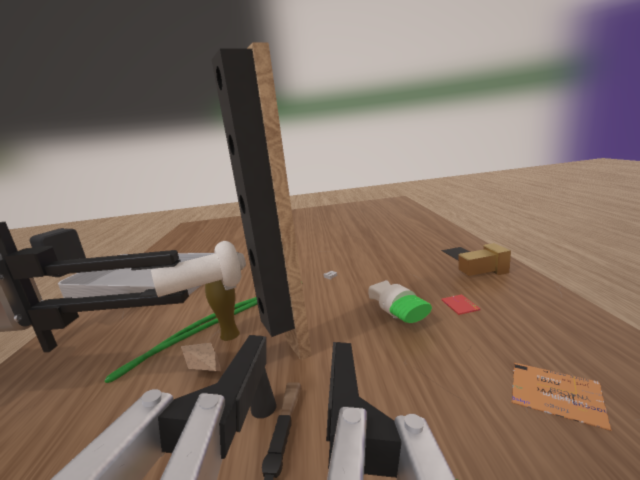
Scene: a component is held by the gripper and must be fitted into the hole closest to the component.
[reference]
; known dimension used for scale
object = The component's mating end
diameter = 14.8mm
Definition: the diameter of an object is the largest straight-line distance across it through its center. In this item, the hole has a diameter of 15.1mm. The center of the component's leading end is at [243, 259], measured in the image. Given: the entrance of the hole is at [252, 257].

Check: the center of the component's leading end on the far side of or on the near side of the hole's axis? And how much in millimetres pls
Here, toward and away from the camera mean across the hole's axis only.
Can't tell exactly from this view: somewhere between 4 mm to the near side and 12 mm to the far side. I'd look again from closer, or from another side.
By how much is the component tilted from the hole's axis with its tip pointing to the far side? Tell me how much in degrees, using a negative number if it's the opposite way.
0
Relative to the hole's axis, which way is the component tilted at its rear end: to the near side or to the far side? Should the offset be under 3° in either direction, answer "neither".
neither
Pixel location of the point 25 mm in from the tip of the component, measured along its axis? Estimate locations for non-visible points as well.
[212, 268]
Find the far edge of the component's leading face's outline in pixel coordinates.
[242, 260]
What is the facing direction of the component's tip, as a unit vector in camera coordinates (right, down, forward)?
[0.89, -0.23, 0.40]
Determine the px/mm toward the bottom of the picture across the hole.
1.2
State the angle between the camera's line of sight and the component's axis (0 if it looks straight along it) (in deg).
80
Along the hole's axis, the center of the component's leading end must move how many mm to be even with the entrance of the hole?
7 mm
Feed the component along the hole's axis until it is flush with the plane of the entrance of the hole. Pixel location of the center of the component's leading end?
[252, 257]
